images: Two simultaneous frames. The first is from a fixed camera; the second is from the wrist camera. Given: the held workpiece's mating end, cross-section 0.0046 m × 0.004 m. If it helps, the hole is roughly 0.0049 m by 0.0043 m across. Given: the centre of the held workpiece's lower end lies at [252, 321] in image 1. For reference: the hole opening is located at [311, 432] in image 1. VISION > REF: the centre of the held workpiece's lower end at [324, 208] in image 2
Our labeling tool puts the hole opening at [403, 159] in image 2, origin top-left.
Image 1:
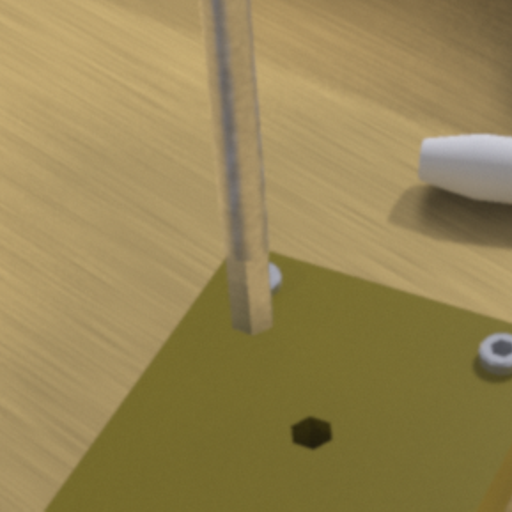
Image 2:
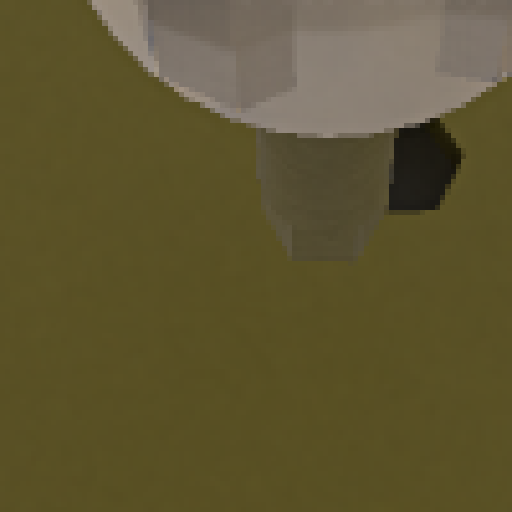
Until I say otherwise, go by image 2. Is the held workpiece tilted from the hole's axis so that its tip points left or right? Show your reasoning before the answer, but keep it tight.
Tip at [324, 208]
30 mm back along its center line: [327, 75]
If it were straight, that would be at [360, 97]
The difference has a component of 33.0 px left
At about 32.51 px/mm, that's 33.0 / 32.51 = 1.0 mm
Its upper end leans asin(1.0 / 30) = 2° that way, so its tip points right
Answer: right

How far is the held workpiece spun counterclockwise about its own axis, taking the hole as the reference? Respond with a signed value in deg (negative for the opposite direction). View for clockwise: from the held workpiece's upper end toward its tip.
-5

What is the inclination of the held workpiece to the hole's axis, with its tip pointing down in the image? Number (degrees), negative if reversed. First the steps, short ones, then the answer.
Tip at [324, 208]
30 mm back along its center line: [327, 75]
If it were straight, that would be at [360, 97]
The difference has a component of 22.0 px up in the image
At about 32.37 px/mm, that's 22.0 / 32.37 = 0.7 mm
Its upper end leans asin(0.7 / 30) = 1° that way, so its tip points down in the image
Answer: +1

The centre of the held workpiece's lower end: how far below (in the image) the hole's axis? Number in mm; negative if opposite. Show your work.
Tip at [324, 208], hole at [403, 159]
Gap along the axis ≈ 18.2 mm
Pushed straight in, it lands at [308, 259]
Its miss has a component of 100.6 px down in the image
Scale that way ≈ 24.88 px/mm
Offset = 100.6 / 24.88 = 4.0 mm
Answer: +4.0

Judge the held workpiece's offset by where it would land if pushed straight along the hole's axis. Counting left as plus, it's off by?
3.8 mm

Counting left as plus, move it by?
-3.8 mm
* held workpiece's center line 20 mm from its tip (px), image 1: [239, 166]
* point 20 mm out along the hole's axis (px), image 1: [305, 296]
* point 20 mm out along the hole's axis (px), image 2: [432, 92]
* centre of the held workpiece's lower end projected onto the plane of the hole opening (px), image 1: [261, 445]

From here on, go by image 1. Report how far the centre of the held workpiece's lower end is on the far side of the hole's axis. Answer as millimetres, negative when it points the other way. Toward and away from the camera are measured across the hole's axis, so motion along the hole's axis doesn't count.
-1.4

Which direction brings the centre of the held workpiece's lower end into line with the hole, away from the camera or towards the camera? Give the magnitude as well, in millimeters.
1.4 mm away
